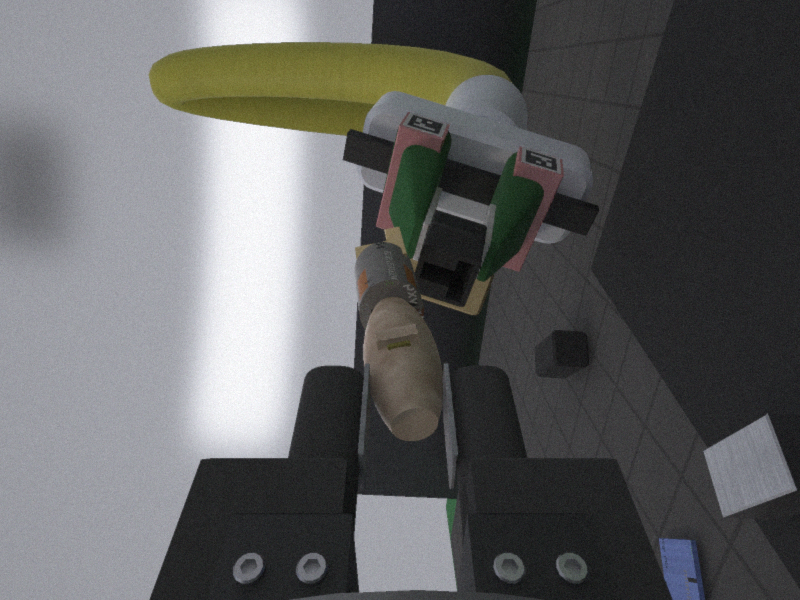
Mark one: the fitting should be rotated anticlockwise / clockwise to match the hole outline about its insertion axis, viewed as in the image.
clockwise
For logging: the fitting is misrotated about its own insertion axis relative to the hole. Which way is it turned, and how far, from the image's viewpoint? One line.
counterclockwise 21.2 degrees
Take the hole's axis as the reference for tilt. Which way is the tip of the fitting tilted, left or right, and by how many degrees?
Left, 18.9 degrees
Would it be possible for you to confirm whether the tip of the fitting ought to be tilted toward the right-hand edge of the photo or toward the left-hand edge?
It ought to be tilted toward the right-hand edge.
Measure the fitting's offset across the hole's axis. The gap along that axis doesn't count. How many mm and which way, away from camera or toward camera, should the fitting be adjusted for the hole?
3.4 mm away from the camera.
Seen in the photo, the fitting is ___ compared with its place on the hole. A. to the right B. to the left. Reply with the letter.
B
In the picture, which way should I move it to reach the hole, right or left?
right
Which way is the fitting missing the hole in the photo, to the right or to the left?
It's missing it to the left.
